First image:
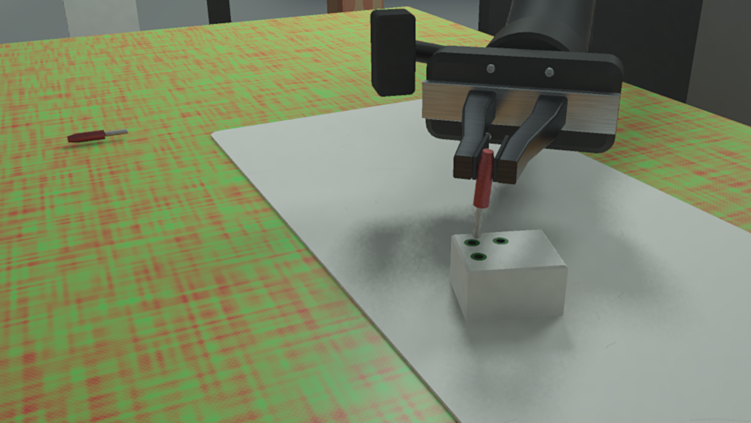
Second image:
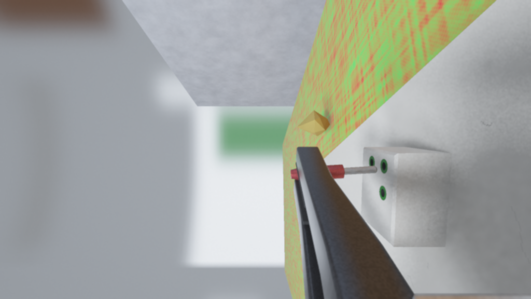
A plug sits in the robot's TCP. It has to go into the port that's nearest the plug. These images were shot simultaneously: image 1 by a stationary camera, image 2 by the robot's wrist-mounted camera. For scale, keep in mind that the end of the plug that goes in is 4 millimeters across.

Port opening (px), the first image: (471, 242)
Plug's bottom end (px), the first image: (476, 236)
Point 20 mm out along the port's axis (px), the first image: (473, 206)
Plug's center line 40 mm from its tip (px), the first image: (486, 163)
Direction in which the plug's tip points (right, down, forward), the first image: [-0.06, 0.88, 0.47]
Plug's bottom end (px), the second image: (376, 169)
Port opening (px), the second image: (383, 166)
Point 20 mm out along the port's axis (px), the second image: (346, 166)
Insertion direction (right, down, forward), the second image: [1.00, 0.00, 0.00]
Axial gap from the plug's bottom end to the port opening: 3.7 mm
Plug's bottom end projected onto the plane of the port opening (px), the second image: (382, 169)
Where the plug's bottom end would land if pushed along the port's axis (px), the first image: (476, 243)

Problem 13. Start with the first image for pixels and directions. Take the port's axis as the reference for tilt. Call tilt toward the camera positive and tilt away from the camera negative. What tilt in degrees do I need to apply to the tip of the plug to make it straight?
+2°

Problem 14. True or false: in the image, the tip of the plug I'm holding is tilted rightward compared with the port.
False

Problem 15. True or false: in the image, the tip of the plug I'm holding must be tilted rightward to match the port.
True

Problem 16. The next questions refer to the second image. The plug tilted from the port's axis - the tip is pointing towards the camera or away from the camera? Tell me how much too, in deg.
Towards, 4 deg

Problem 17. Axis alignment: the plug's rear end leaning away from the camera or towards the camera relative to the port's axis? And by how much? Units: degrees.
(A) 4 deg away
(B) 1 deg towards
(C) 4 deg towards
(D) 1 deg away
A
